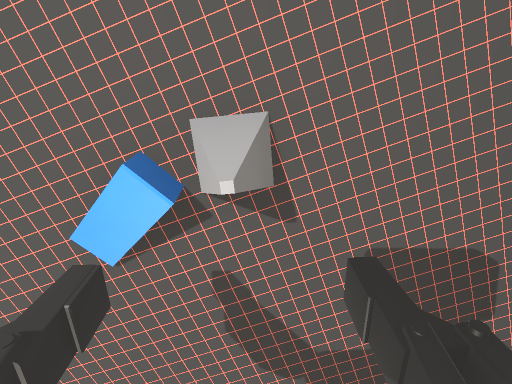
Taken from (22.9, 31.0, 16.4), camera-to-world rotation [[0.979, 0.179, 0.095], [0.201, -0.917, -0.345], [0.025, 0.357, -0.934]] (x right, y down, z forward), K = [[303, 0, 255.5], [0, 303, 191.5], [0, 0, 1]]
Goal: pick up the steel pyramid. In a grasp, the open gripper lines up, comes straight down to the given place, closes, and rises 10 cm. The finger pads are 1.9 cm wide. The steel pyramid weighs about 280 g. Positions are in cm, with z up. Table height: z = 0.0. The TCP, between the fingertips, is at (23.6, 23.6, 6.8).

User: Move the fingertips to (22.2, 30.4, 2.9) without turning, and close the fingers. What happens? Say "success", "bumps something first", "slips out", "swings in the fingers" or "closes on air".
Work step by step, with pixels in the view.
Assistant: Open fingertips: (118, 89) and (335, 85)
Their height above the table: 2.9 cm
Way in: clear.
Between the pads: nothing. They close 1.5 cm to the side of it.
Answer: closes on air

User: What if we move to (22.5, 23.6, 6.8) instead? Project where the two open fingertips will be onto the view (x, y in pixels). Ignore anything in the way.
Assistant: (78, 281) and (318, 274)

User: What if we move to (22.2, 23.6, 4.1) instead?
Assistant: (101, 243) and (299, 238)
